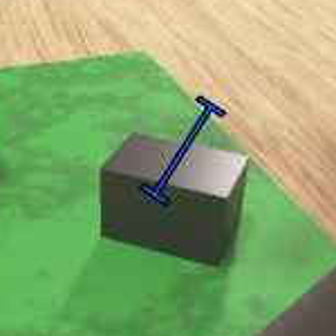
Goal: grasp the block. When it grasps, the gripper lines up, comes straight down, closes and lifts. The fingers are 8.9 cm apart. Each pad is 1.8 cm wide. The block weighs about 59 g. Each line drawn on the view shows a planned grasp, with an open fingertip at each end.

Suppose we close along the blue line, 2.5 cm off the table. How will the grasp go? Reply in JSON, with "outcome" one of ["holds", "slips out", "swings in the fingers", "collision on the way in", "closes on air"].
{"outcome": "collision on the way in"}
